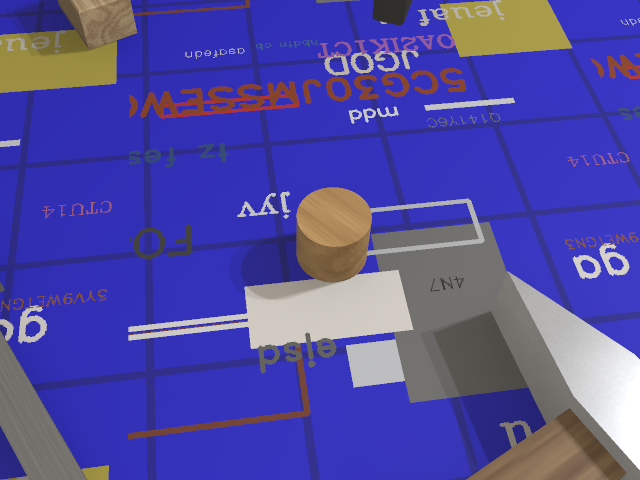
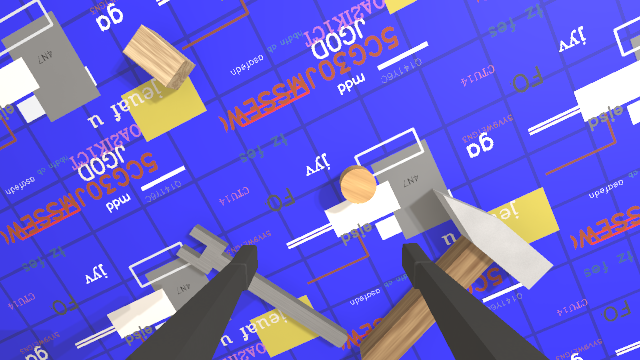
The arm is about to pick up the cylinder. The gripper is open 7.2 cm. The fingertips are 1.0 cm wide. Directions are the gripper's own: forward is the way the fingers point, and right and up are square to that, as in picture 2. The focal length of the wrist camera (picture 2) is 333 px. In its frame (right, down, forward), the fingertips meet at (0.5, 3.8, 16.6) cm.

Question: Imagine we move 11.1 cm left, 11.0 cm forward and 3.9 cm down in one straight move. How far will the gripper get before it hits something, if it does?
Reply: All the way
